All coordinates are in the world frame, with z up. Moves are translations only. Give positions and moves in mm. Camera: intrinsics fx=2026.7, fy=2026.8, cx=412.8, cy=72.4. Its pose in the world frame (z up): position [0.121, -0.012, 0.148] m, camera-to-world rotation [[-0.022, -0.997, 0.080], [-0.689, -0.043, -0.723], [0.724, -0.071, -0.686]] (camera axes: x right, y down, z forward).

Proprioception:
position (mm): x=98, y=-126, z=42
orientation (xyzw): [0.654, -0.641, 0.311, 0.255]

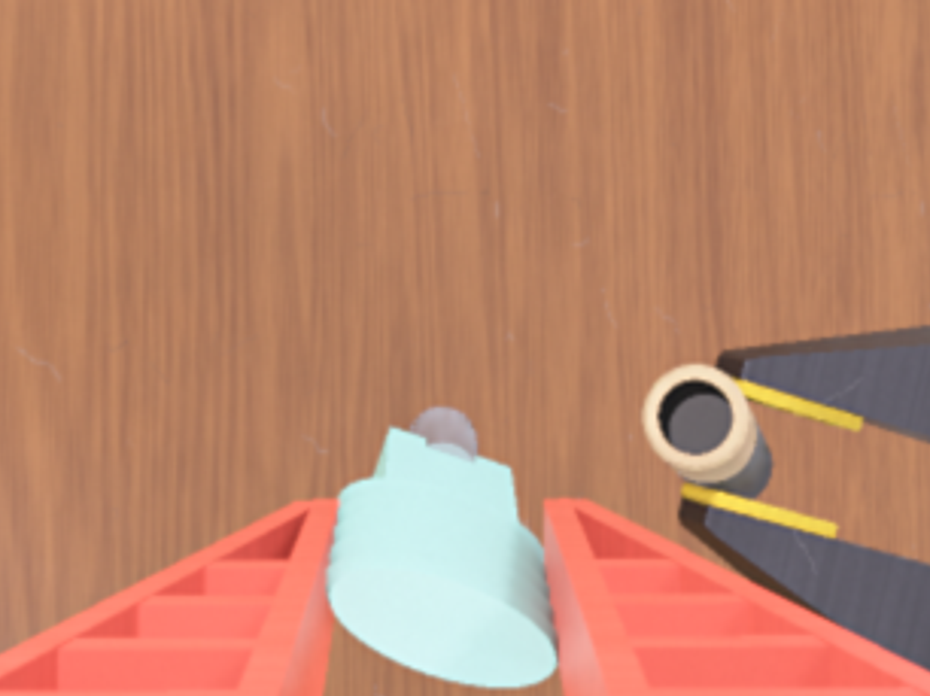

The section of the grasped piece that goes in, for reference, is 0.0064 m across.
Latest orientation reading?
[0.654, -0.641, 0.311, 0.255]

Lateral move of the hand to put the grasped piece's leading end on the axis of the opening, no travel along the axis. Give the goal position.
x=100, y=-138, z=62
